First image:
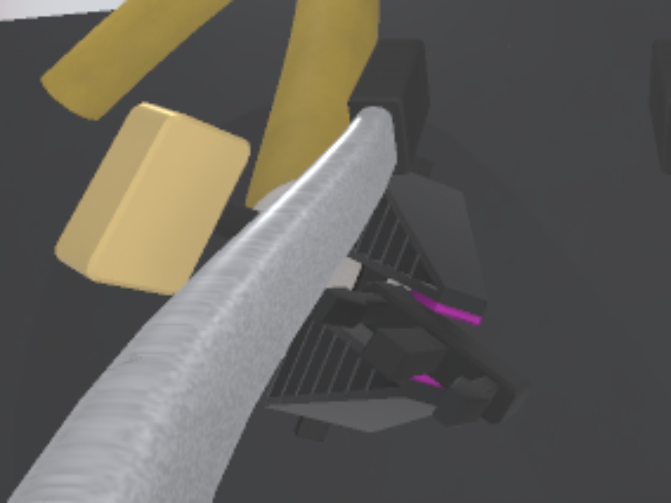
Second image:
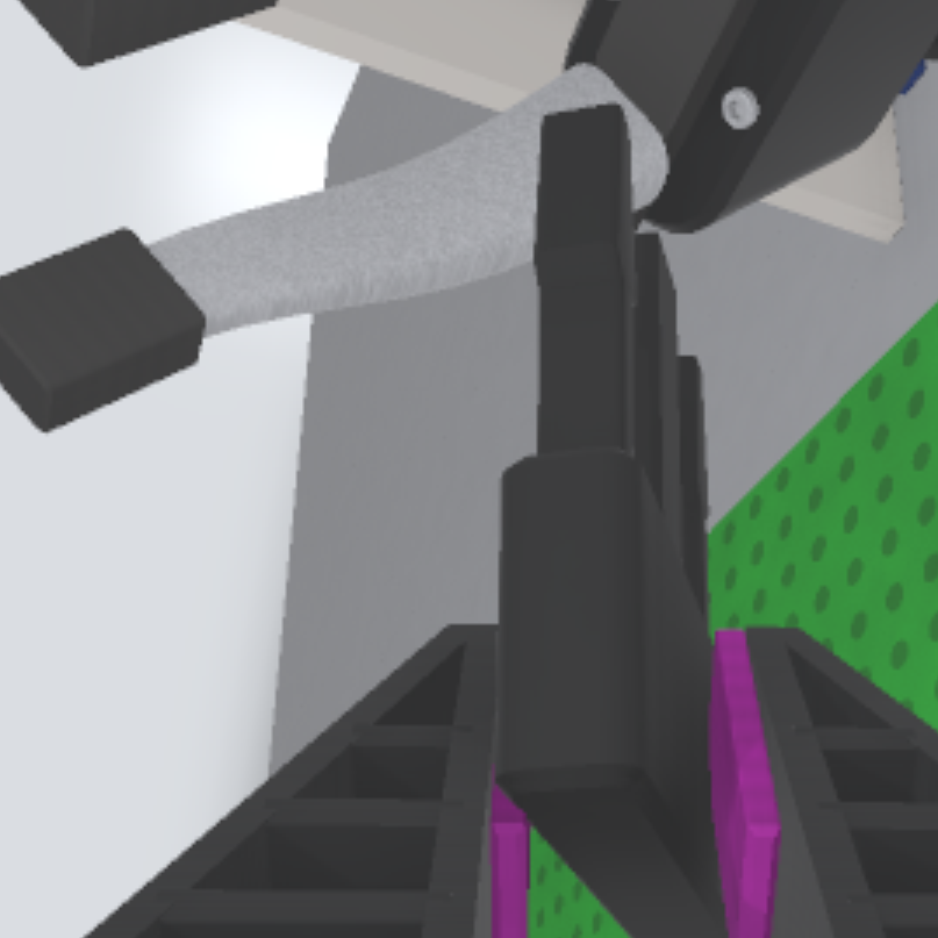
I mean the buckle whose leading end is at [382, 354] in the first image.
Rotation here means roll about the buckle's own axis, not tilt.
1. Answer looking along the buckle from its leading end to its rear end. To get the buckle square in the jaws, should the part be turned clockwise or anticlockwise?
anticlockwise
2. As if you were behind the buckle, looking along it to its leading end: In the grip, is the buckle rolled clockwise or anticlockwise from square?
anticlockwise
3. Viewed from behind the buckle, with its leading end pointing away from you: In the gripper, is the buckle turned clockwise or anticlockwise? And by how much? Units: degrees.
14° anticlockwise
